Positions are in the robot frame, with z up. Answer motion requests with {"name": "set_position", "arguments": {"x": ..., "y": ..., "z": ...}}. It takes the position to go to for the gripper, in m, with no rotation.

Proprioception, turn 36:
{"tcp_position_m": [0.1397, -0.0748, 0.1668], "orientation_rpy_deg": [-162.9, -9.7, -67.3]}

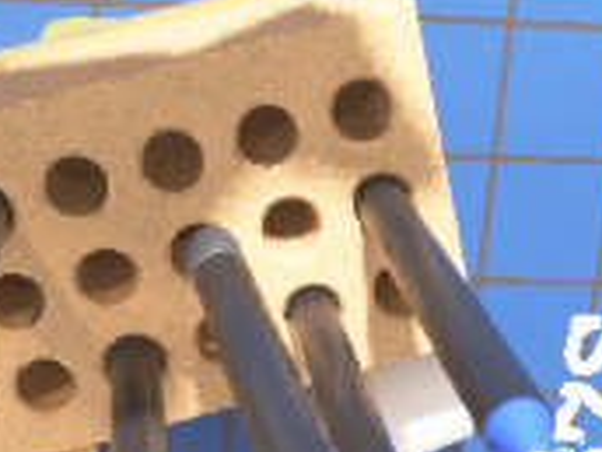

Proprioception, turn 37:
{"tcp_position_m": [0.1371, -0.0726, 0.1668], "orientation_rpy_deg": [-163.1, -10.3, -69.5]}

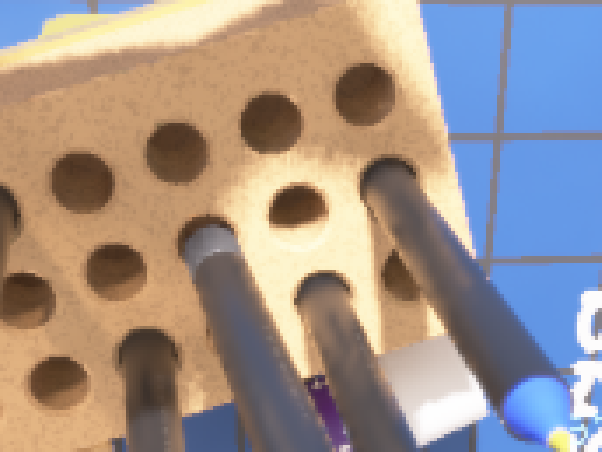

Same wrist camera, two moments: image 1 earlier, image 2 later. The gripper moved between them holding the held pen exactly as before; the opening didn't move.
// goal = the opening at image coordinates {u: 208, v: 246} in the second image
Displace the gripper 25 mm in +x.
{"name": "set_position", "arguments": {"x": 0.1621, "y": -0.0726, "z": 0.1668}}

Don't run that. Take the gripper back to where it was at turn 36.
{"name": "set_position", "arguments": {"x": 0.1397, "y": -0.0748, "z": 0.1668}}
